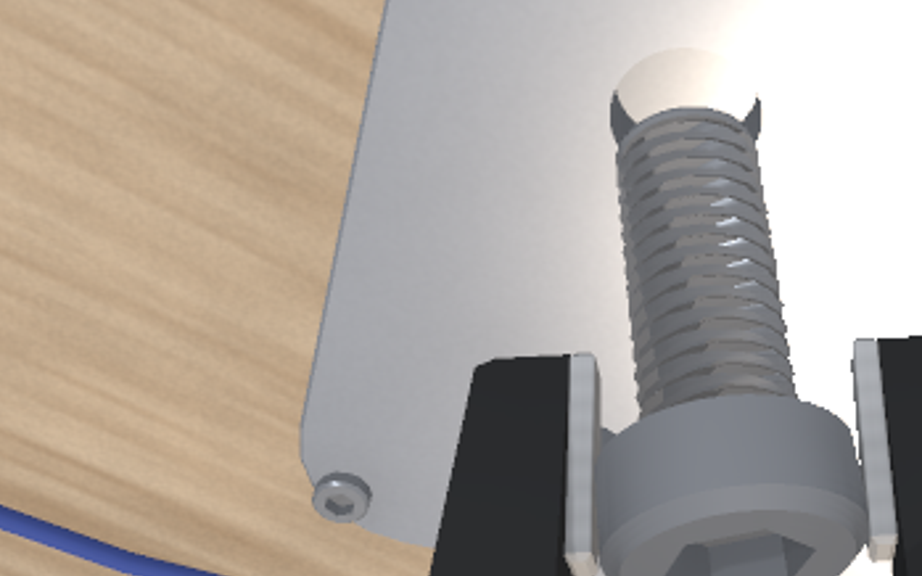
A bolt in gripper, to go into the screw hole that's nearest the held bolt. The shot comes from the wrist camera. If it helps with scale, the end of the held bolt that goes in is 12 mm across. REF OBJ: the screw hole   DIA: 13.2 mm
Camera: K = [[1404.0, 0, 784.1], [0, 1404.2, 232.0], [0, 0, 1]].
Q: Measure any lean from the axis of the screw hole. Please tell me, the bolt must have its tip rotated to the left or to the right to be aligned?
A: To the right.

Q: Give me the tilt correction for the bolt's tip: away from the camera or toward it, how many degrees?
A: Away from the camera, 20°

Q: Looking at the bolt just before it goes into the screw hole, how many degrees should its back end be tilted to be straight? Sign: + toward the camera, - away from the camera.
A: +20°
